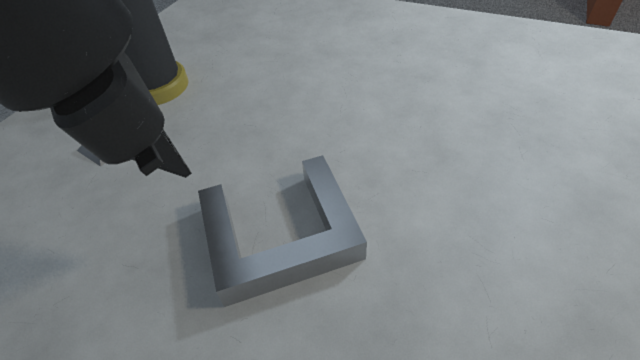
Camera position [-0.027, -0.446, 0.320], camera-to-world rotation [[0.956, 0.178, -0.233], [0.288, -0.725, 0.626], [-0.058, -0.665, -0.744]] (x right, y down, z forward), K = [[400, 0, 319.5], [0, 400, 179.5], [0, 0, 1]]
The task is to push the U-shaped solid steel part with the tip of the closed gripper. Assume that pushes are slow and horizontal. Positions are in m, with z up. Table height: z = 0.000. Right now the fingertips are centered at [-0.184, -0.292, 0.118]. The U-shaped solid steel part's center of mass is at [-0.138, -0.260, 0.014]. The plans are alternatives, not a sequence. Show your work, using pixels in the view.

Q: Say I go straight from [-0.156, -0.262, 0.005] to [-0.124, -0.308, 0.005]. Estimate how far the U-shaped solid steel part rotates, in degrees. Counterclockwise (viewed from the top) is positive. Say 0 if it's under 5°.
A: Center of mass: [282, 233]
Path: [264, 237] to [279, 287]
Looking along the push, its line passes 0.016 m right of the center of mass.
Pushing on the right turns it counterclockwise.
Answer: 19

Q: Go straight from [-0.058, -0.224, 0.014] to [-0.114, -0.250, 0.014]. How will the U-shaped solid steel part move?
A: Center of mass: [282, 233]
Path: [374, 220] to [310, 229]
The line of the push goes through the center of mass.
That leaves almost no lever to turn it.
Answer: It slides along with almost no turn.

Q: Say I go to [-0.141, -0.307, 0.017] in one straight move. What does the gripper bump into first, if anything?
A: Path of the gripper's tip: [187, 172] to [258, 275]
Height above the table: 0.118 m to 0.017 m
After 0.098 m, a finger hits the U-shaped solid steel part at [248, 267].
Answer: The U-shaped solid steel part
